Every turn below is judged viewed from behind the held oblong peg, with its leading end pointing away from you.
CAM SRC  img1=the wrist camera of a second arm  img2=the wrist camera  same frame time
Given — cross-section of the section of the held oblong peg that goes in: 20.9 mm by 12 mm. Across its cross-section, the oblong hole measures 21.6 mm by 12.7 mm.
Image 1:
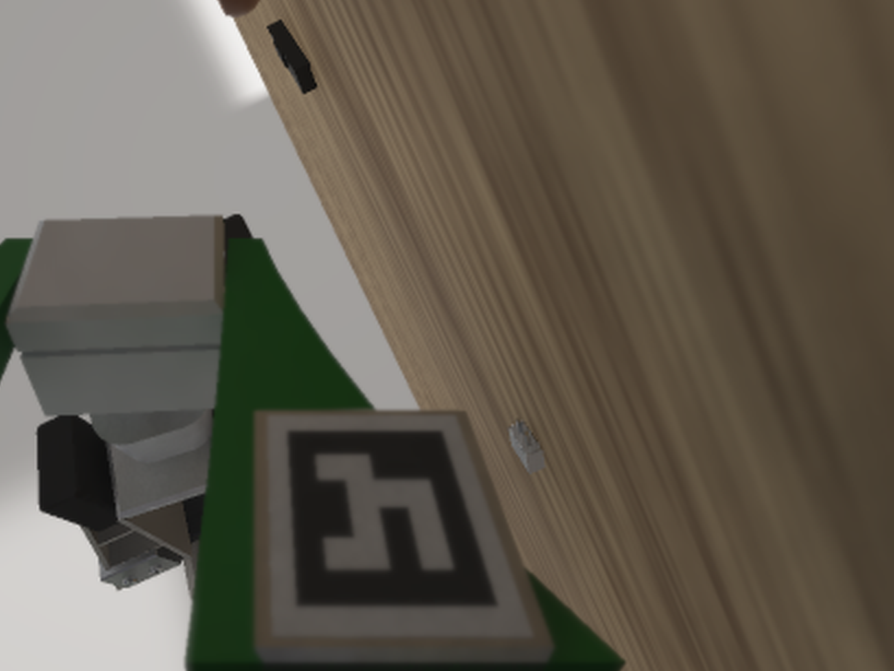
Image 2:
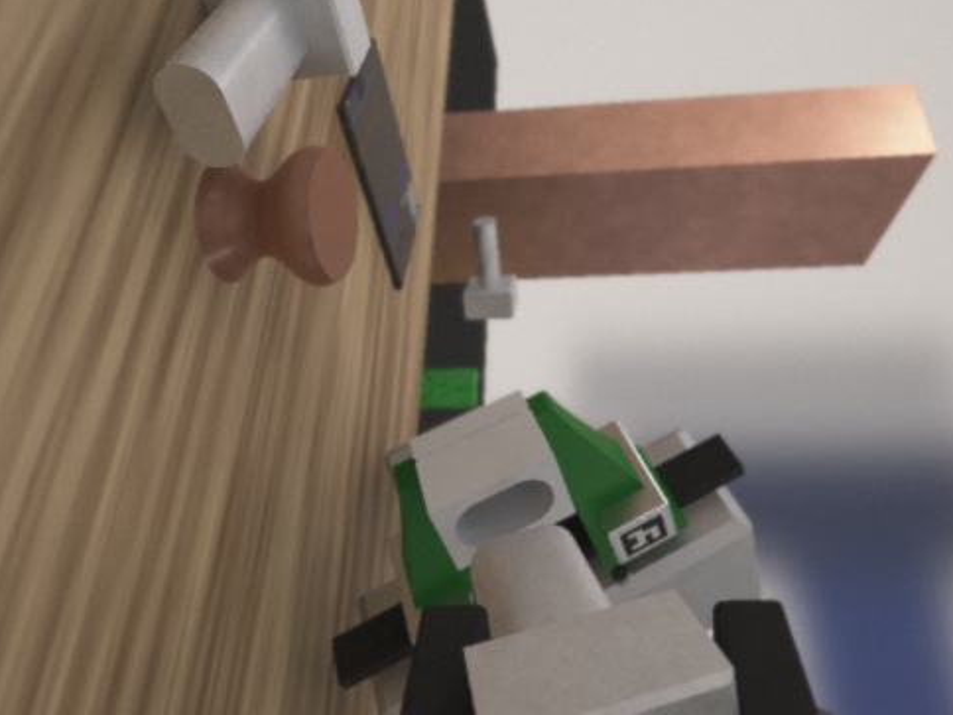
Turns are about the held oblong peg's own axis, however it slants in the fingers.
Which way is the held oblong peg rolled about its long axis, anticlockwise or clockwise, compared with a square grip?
Anticlockwise
